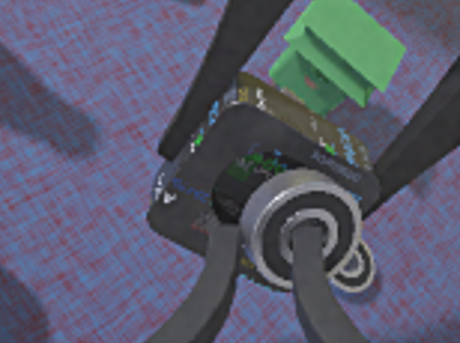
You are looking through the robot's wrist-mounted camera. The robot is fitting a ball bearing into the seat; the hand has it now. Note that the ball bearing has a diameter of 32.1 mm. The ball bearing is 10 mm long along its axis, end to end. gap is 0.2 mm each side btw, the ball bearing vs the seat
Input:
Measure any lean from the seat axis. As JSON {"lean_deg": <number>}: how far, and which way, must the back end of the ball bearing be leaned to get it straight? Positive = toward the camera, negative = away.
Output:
{"lean_deg": -8}
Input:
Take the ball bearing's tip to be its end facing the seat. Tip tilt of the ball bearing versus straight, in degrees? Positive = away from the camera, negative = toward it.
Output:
+8°
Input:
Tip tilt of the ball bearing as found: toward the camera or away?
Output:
As found, the tip is tilted 8° away from the camera.
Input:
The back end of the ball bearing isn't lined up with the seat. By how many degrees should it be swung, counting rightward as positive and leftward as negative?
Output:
-19°
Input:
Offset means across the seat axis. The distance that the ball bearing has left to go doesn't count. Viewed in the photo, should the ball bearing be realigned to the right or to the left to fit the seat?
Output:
Left
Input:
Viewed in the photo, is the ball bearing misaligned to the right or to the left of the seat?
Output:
Right
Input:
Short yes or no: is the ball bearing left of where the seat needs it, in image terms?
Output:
No
